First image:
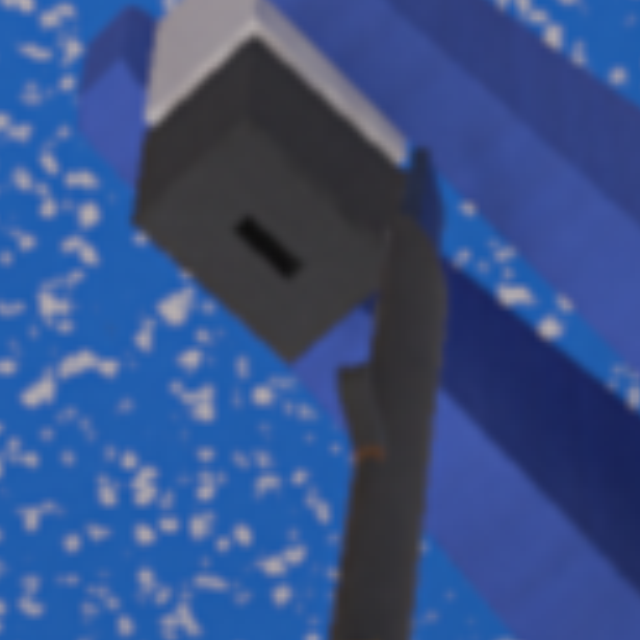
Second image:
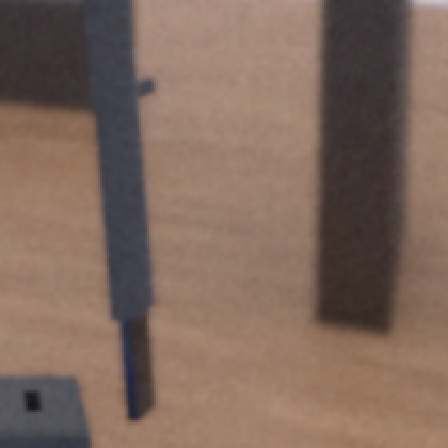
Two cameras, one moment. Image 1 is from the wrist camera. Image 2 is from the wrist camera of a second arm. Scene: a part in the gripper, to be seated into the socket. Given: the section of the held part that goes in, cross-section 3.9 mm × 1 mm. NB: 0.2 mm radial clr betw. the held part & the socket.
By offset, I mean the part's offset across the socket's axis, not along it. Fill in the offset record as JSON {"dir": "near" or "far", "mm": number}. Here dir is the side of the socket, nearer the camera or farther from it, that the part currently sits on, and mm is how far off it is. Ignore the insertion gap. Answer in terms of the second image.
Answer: {"dir": "near", "mm": 2.0}
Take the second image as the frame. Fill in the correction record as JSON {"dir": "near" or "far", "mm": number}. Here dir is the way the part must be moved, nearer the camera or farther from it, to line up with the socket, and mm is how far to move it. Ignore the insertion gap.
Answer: {"dir": "far", "mm": 2.0}
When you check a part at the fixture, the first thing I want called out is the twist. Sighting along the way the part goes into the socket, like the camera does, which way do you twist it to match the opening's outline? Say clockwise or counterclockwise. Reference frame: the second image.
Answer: counterclockwise
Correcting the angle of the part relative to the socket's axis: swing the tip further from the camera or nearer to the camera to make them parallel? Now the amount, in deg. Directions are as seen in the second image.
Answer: Further, 2.2°
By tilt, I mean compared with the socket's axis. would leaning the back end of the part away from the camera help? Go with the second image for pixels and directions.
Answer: no
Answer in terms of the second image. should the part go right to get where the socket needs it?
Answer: no
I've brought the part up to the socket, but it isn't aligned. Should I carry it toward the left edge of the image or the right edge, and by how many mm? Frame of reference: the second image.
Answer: The left edge, 9.2 mm
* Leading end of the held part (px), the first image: (427,178)
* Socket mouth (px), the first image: (268,247)
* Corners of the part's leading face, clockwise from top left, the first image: (409,147), (429,144), (446,210), (426,213)
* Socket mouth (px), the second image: (32,401)
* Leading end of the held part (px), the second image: (141,413)
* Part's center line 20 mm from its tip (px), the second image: (122,172)
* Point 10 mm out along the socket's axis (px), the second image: (32,284)
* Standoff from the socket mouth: 0.2 mm
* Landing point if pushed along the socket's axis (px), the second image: (141,416)
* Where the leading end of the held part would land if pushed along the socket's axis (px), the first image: (427,176)
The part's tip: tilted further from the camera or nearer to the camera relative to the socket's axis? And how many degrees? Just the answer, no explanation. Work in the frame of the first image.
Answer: Nearer, 1.4°
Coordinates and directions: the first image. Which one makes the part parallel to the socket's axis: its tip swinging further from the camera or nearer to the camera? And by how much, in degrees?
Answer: Further, 1.4°
